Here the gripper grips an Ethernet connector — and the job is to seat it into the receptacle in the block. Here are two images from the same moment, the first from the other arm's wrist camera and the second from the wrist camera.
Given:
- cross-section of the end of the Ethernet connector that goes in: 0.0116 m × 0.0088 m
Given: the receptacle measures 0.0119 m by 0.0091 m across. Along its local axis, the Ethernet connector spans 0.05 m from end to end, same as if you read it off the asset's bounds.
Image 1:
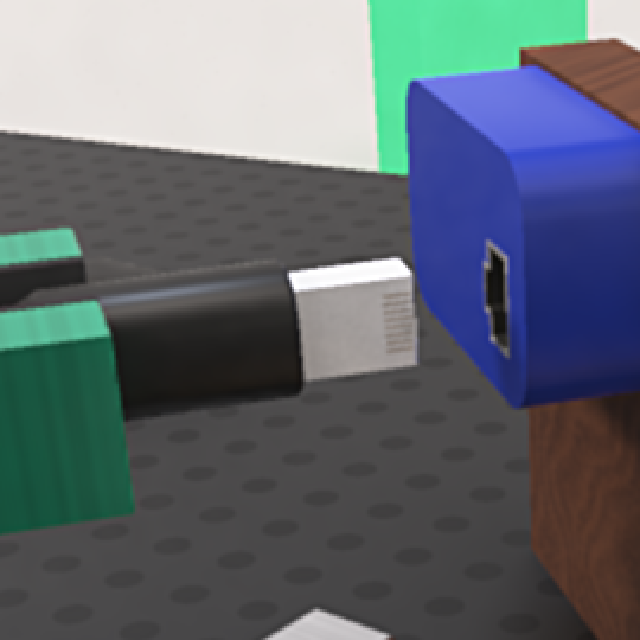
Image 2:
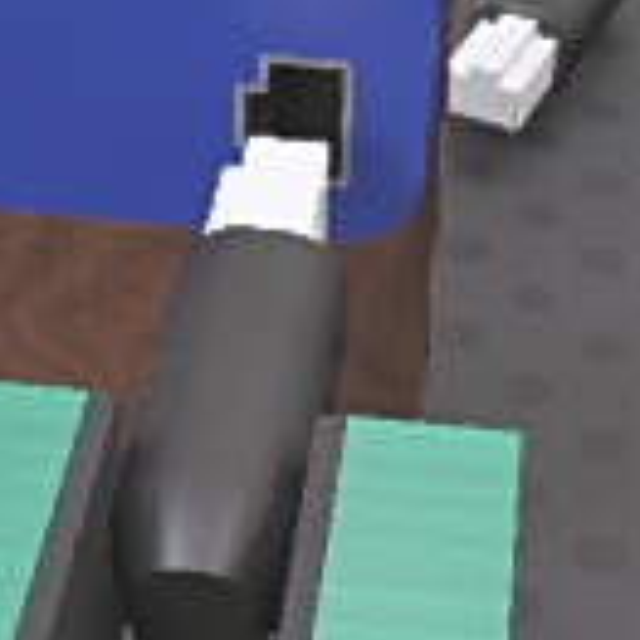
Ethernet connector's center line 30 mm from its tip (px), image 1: (169, 344)
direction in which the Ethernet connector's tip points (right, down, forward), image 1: [0.96, -0.17, 0.23]
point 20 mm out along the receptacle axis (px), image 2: (275, 253)
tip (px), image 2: (288, 196)
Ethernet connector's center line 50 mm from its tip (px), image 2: (194, 617)
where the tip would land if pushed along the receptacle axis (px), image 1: (498, 299)
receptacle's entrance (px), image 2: (304, 122)
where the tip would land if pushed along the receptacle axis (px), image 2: (304, 122)
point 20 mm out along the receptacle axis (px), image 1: (344, 320)
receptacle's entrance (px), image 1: (498, 299)
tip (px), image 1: (409, 311)
